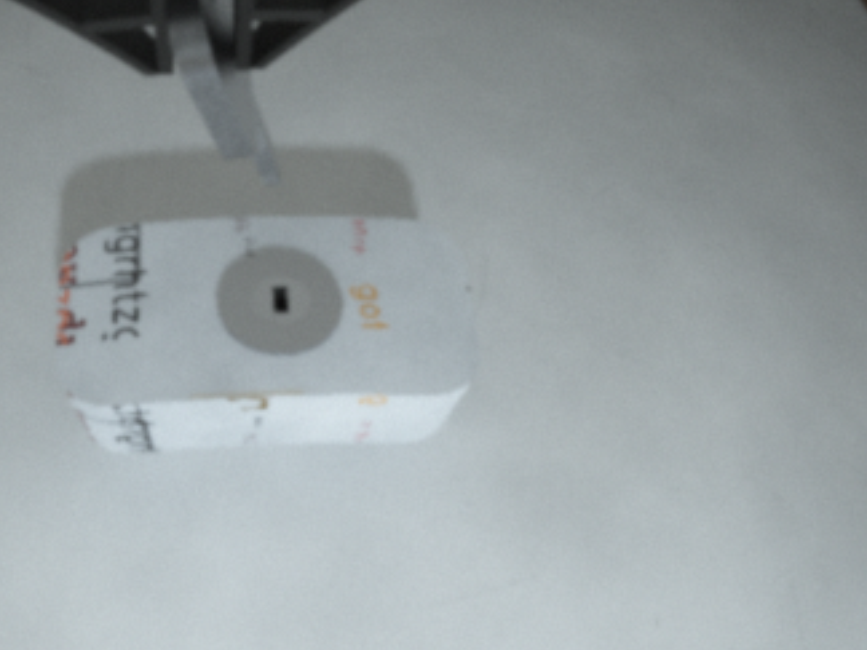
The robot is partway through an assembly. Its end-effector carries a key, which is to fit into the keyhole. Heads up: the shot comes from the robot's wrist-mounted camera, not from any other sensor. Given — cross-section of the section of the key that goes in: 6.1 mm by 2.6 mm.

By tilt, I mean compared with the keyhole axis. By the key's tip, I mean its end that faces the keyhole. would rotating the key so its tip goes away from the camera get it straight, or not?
no
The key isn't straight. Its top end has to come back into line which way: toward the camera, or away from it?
away
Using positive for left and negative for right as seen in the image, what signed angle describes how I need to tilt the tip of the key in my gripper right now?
12°
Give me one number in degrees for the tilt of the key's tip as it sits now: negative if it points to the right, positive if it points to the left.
-12°
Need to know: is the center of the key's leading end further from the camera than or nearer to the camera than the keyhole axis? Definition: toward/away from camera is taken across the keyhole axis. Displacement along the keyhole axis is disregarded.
Nearer
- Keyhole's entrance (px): (280, 299)
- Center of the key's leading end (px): (273, 180)
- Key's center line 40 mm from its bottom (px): (209, 26)
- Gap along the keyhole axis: 43 mm
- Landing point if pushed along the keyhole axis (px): (264, 309)
